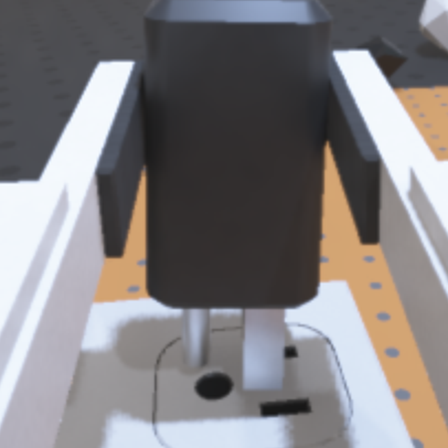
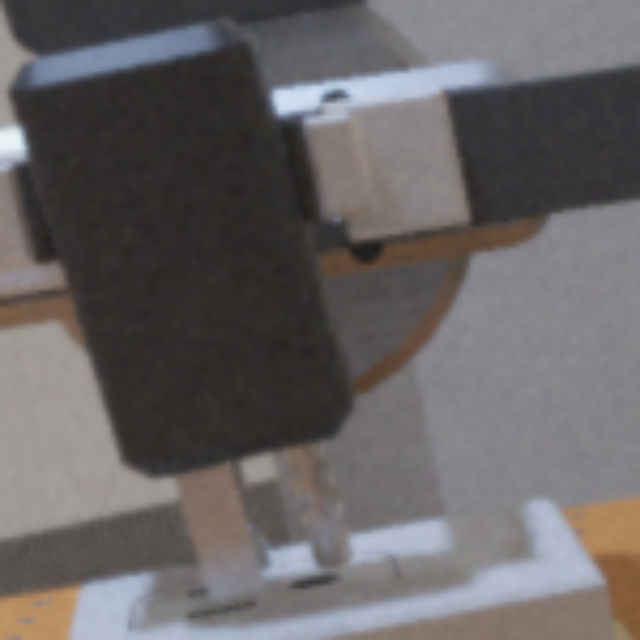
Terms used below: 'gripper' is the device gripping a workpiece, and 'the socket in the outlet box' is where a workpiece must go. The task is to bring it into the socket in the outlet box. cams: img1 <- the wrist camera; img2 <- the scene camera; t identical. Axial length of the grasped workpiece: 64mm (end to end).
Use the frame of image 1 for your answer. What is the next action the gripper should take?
Swing the workpiece's upper end 4° to the left, pivoting on its bottom. Roll it 3° anticlockwise, as seen from its upper end. Move the workpiece 2.9 mm to the right and 3.0 mm toward the viewer. Then slide it straight in.
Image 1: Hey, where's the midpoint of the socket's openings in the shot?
(249, 382)
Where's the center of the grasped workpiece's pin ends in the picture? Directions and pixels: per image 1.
(230, 360)
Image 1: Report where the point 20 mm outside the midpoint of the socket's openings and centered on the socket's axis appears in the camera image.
(243, 273)
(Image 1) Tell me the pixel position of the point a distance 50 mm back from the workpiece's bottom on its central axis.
(236, 76)
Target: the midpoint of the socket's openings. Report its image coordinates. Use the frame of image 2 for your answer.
(265, 590)
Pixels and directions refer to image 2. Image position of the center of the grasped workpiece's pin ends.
(286, 575)
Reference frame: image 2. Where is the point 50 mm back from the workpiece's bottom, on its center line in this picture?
(163, 160)
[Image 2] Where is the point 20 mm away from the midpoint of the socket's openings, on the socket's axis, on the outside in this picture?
(229, 428)
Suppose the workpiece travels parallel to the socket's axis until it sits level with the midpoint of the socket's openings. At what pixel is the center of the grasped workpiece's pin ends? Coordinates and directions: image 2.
(289, 591)
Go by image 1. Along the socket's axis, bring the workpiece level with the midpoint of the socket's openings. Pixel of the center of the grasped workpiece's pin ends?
(231, 371)
